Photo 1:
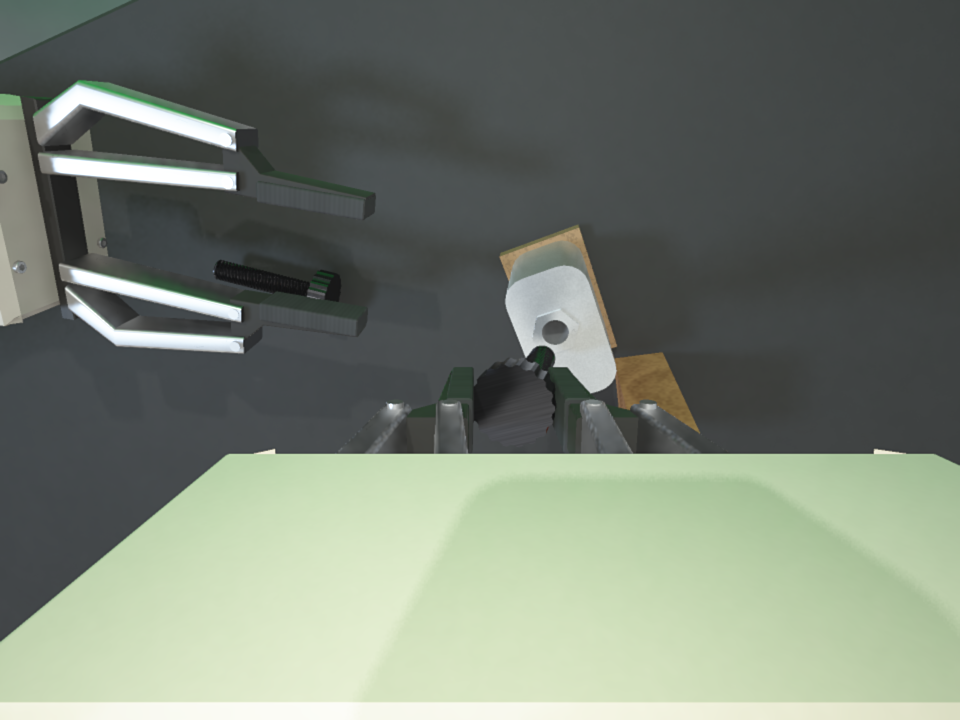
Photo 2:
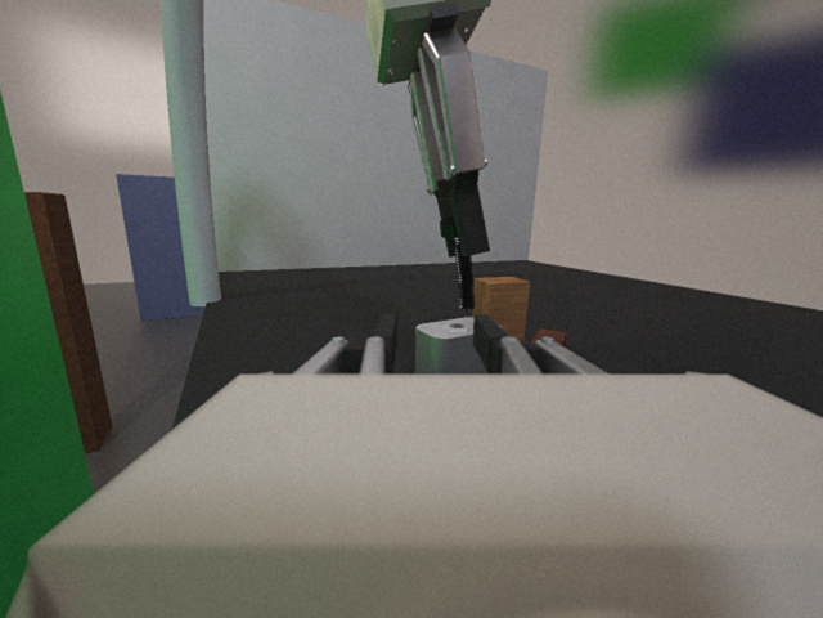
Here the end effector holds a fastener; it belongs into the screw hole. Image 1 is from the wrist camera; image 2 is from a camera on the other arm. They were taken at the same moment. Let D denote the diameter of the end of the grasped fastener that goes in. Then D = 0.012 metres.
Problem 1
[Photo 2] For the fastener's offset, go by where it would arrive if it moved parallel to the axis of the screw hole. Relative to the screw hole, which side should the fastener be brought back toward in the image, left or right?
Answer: Left
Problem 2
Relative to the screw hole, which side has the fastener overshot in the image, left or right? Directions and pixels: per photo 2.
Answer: Right
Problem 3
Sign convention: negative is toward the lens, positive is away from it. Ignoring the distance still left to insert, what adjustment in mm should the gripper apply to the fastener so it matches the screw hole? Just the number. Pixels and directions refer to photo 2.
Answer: 3.4
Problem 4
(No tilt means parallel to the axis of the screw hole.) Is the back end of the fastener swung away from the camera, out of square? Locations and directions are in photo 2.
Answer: No
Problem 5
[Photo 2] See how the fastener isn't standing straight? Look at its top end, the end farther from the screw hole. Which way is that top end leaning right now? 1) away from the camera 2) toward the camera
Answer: 2
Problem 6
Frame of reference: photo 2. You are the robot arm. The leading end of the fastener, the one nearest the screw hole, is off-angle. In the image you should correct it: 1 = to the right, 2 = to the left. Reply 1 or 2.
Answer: 2
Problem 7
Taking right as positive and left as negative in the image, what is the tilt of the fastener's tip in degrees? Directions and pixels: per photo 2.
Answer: 8°
